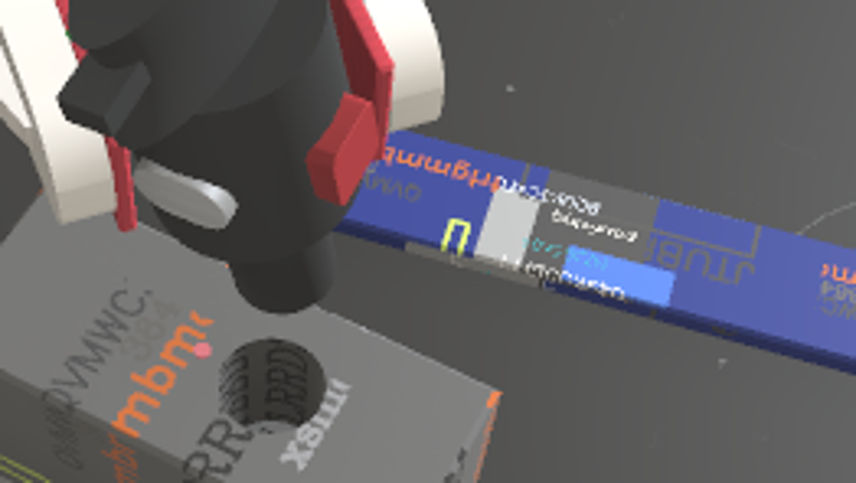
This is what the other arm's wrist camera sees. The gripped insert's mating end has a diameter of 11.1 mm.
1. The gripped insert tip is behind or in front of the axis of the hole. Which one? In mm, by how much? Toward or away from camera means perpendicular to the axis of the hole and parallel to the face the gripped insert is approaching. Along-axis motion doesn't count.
Behind, 5.3 mm

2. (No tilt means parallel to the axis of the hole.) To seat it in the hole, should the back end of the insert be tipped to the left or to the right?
right

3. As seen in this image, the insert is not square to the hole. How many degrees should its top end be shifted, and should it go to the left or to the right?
9 degrees, to the right

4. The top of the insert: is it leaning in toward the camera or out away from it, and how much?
In toward the camera, 5 degrees

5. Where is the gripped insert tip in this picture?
x=286, y=270

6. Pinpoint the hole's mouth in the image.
x=271, y=385

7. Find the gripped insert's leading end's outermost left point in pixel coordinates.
x=236, y=273

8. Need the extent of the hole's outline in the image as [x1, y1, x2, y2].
[217, 338, 326, 433]

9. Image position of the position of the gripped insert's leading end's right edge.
x=335, y=267

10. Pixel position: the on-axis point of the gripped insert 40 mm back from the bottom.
x=215, y=32

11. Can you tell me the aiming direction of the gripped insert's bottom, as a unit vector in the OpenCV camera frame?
[0.15, 0.41, 0.90]

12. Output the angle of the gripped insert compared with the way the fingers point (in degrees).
91 degrees

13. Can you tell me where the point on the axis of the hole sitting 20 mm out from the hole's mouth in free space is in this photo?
x=272, y=285

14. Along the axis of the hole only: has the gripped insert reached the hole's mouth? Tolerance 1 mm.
No

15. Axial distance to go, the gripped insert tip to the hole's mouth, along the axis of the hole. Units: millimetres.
15.0 mm

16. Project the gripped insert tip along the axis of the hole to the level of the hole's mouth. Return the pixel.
x=284, y=344
